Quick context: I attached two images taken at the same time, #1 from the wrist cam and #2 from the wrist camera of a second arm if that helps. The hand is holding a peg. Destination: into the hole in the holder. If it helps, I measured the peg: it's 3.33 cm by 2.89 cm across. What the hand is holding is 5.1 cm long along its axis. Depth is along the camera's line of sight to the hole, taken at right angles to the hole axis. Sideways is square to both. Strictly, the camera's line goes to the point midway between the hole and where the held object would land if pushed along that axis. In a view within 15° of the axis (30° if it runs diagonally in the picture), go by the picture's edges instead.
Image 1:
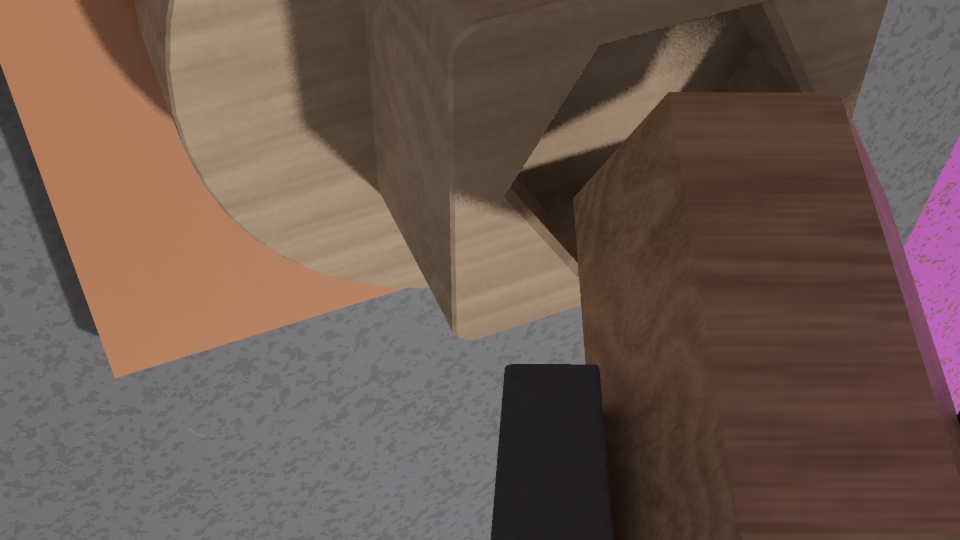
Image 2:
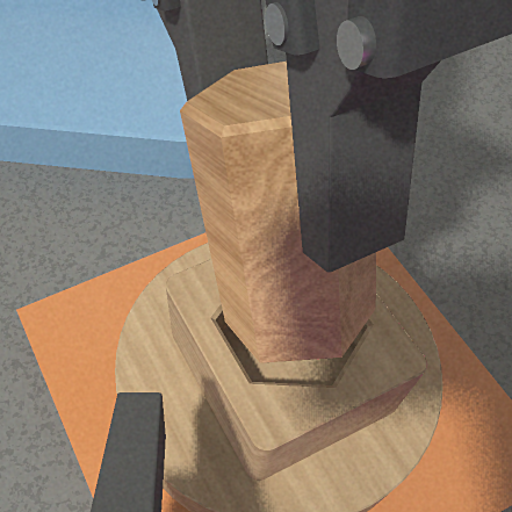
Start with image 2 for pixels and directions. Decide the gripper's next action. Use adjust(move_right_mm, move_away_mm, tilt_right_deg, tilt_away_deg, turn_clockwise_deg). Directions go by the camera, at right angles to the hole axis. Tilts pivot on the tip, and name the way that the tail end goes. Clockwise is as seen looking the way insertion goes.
adjust(-1.5, 3.5, 15, -17, 0)
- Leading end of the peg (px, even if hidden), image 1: [728, 190]
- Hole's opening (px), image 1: [667, 148]
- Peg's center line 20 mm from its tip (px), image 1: [757, 337]
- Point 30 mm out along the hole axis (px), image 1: [823, 348]
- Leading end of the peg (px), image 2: [299, 319]
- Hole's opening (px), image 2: [291, 321]
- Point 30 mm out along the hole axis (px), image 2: [310, 243]
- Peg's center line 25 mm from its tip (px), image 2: [288, 222]
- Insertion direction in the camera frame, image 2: [0.01, 0.46, 0.89]
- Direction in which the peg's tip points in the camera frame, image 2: [0.18, 0.73, 0.66]
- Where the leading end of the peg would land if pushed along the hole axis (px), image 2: [294, 335]
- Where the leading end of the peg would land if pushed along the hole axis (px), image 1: [694, 148]
